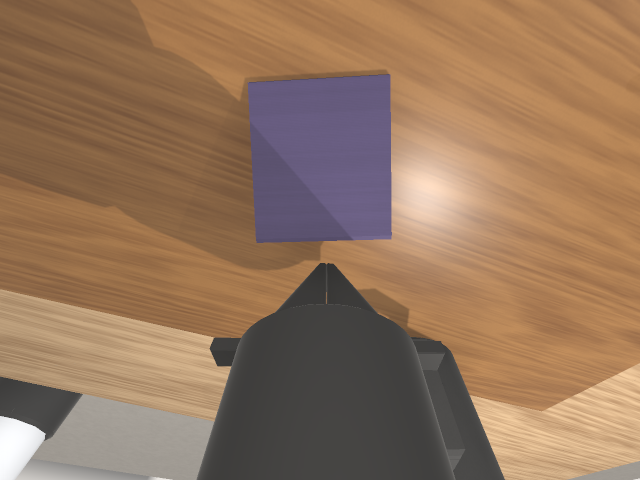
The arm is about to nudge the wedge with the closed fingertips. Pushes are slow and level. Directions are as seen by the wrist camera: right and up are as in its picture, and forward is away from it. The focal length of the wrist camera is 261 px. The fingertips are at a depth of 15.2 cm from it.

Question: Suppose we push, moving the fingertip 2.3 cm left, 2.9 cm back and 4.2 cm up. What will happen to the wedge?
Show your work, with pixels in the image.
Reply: The push goes from (326, 273) to (280, 193).
In the image, it goes mostly up.
The center of mass is at (321, 174).
The push's line passes left of the center of mass.
Pushing up, left of the center of mass, turns it clockwise.
Answer: It slides, and turns clockwise by about 25° (seen from above).

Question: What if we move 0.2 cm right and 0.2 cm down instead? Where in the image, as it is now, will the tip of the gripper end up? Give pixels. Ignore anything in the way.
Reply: (329, 277)

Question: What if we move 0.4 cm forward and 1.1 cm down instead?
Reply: (326, 291)
